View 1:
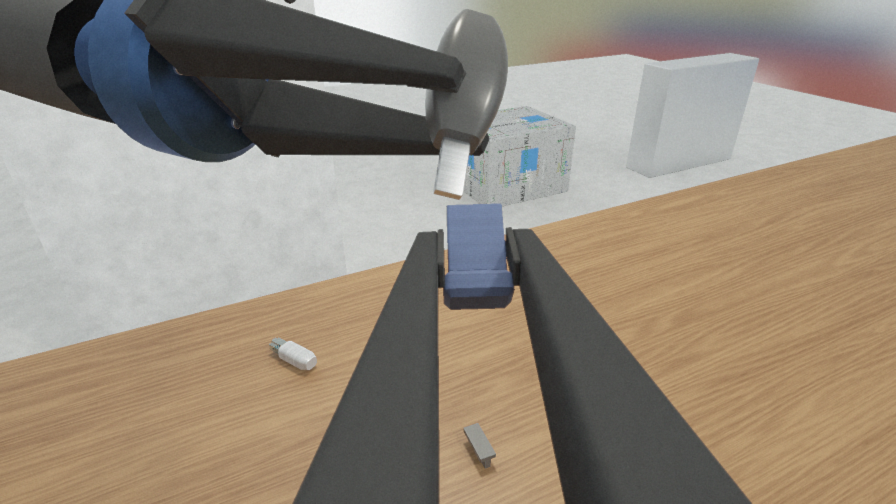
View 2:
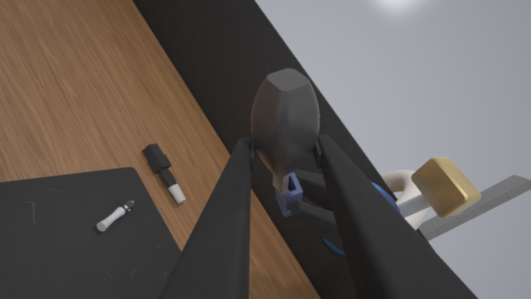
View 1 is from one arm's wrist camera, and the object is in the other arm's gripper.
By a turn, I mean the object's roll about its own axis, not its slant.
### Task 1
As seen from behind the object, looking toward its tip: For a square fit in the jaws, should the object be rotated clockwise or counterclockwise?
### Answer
Clockwise
